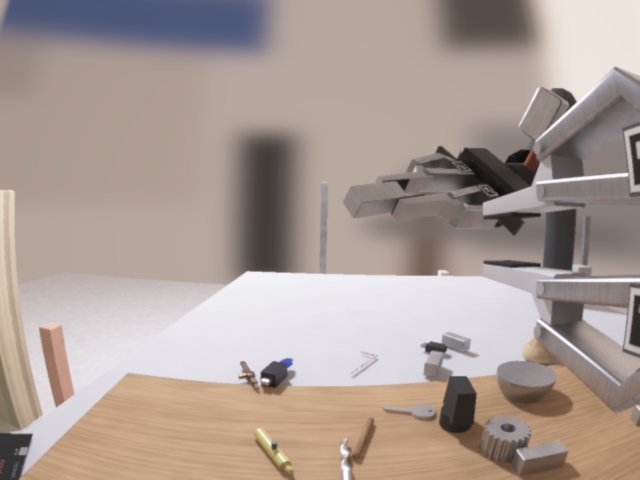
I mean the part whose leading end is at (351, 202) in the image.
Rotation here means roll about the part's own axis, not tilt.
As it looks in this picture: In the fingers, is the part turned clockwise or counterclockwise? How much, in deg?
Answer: 6.4 deg clockwise
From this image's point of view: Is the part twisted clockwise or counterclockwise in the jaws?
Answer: clockwise
